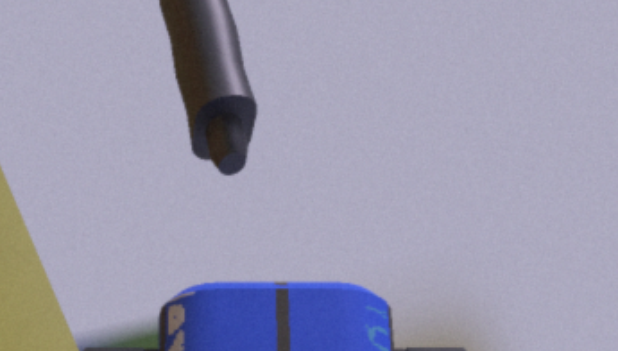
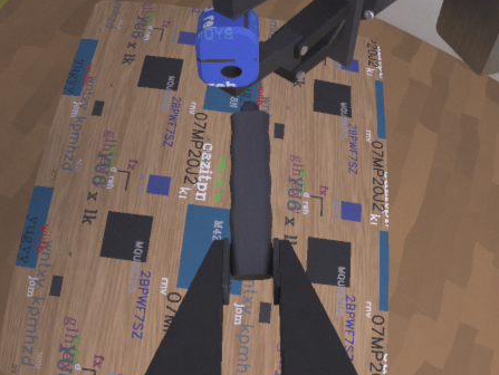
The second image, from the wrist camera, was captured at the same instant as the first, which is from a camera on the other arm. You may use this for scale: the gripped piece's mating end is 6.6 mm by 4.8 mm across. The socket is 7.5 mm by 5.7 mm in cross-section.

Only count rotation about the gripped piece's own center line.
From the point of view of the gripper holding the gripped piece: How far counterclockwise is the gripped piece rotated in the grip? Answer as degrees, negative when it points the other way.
6
